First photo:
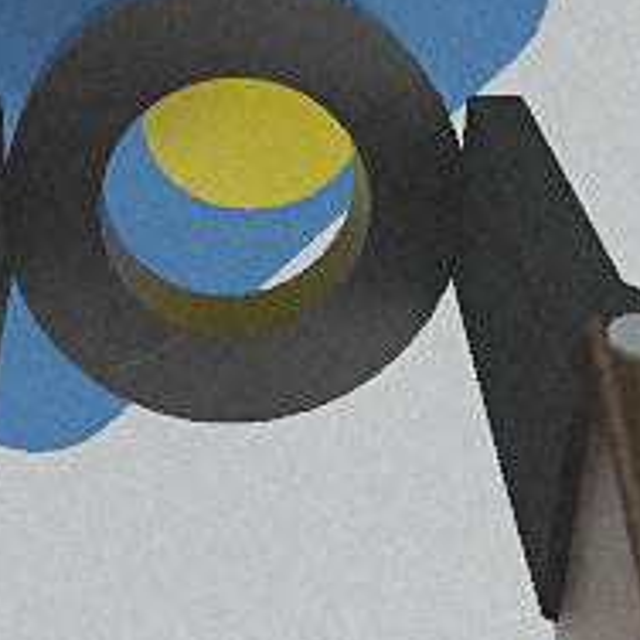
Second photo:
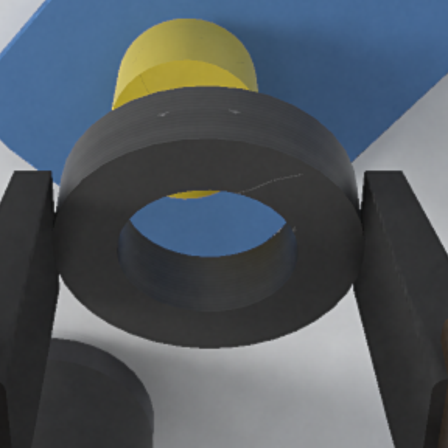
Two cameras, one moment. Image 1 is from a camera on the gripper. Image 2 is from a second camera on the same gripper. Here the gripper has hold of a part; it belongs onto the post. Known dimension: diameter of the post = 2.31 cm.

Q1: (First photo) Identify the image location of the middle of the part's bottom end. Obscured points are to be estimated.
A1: x=228, y=176

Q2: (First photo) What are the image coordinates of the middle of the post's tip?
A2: x=253, y=116

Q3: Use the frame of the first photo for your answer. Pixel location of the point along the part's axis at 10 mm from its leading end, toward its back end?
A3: x=235, y=209

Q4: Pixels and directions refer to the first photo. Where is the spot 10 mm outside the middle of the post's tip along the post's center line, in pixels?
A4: x=258, y=169

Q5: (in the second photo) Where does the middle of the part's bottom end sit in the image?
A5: x=208, y=199

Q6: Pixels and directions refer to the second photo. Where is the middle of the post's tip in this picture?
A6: x=186, y=131

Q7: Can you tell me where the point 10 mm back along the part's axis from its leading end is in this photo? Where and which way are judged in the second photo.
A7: x=207, y=253

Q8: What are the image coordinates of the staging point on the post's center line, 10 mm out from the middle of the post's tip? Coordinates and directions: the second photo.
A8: x=185, y=161

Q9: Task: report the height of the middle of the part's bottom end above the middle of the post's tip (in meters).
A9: 0.0158

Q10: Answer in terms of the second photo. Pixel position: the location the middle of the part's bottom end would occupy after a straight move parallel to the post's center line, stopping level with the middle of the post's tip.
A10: x=207, y=150

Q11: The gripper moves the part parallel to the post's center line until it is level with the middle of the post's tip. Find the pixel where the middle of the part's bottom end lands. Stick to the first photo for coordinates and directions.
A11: x=223, y=91

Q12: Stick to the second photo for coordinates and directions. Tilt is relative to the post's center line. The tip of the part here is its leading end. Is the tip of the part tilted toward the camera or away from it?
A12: toward

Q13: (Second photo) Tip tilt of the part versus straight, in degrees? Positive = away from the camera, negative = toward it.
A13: -17°

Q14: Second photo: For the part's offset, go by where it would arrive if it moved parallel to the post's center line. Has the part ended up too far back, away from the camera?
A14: Yes

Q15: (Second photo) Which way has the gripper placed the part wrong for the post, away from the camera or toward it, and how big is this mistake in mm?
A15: Away from the camera, 3.1 mm.
